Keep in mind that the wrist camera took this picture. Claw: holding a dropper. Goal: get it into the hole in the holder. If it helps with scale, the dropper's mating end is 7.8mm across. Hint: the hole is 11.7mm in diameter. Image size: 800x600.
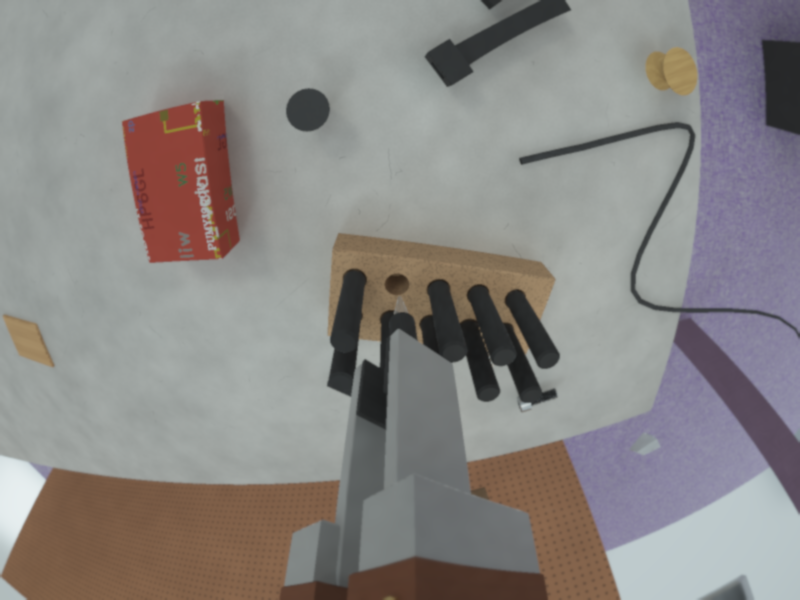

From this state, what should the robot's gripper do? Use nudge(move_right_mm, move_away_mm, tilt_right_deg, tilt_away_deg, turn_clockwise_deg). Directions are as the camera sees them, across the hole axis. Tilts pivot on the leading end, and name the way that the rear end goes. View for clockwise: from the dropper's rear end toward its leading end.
nudge(-0.9, -0.9, -1, 2, 0)
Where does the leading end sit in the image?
(399, 297)
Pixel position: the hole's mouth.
(397, 284)
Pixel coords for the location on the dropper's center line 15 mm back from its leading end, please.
(401, 314)
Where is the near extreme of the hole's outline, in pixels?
(396, 273)
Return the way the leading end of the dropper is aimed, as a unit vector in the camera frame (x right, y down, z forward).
[-0.05, -0.49, 0.87]
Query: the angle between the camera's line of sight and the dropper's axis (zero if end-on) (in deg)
29 degrees
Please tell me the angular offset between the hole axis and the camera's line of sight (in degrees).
28 degrees
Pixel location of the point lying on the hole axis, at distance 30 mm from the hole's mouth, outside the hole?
(398, 319)
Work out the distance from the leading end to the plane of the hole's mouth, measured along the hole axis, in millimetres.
10.5 mm
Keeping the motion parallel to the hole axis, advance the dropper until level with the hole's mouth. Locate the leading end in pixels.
(399, 286)
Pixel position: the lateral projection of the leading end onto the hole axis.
(397, 295)
